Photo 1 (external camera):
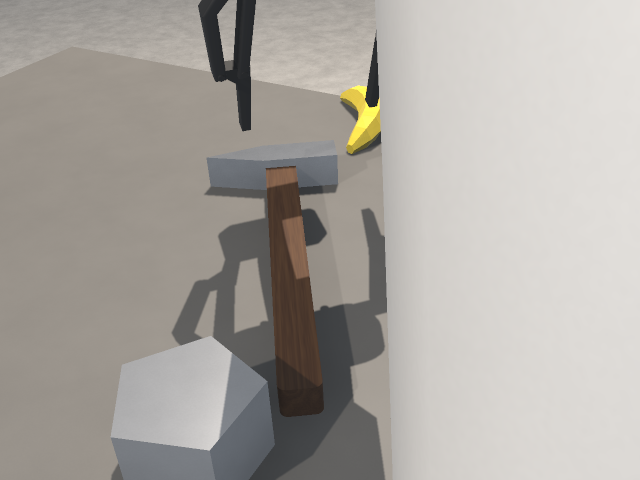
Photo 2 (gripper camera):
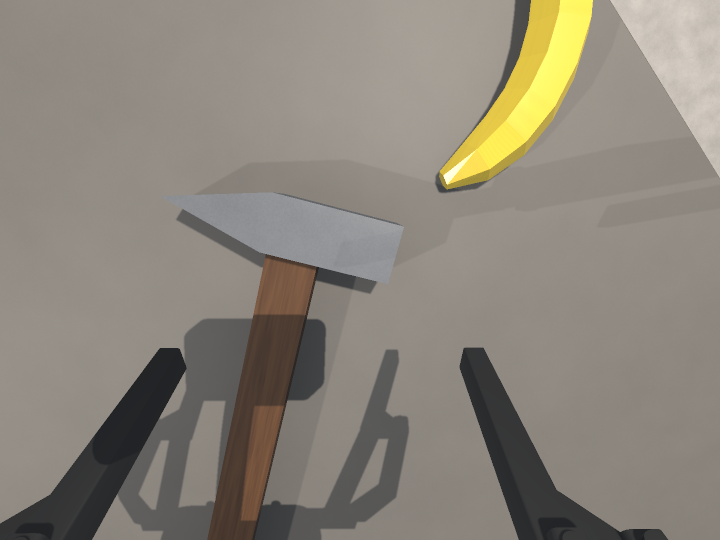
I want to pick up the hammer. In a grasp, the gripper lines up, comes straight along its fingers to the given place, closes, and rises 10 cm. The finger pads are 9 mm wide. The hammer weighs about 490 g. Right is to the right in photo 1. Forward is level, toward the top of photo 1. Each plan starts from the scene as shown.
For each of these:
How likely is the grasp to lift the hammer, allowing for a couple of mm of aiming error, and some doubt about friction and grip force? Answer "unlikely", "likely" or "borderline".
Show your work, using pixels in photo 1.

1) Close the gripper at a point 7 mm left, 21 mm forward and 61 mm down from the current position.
Open fingertips: [250, 186] and [357, 164]
Their height above the table: 9 mm
Way in: clear.
The fingers overlap it by 18 mm from their tips.
Width at the pads: 60 mm
Once gripped, the pads press on it about 15° from head-on.
Weight: about 490 g
Center of mass: [285, 177]
The pads can hold that.
Answer: likely

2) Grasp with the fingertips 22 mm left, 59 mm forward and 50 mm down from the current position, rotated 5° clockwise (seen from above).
Open fingertips: [233, 150] and [339, 134]
Their height above the table: 20 mm
Way in: clear.
Between the pads: nothing. They close 5 mm to the side of it.
Answer: unlikely

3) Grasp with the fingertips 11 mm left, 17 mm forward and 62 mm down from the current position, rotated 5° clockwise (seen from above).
Open fingertips: [244, 187] and [354, 169]
Their height above the table: 9 mm
Way in: clear.
The fingers overlap it by 17 mm from their tips.
Width at the pads: 58 mm
Once gripped, the pads press on it about 10° from head-on.
Weight: about 490 g
Center of mass: [285, 177]
The pads can hold that.
Answer: likely

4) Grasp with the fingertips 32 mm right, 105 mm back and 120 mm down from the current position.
Open fingertips: [302, 352] and [422, 320]
Their height above the table: -49 mm
Way in: a finger hits the hammer at [301, 301].
Answer: unlikely

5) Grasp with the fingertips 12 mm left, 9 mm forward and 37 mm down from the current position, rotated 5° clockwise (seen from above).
Open fingertips: [238, 163] and [352, 145]
Their height above the table: 34 mm
Way in: clear.
Between the pads: nothing. They close 9 mm short of it.
Answer: unlikely

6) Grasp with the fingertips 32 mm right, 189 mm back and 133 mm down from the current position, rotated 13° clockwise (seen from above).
Open fingertips: [296, 454] and [442, 437]
Their height above the table: -62 mm
Way in: a finger hits the hammer at [291, 389].
Answer: unlikely
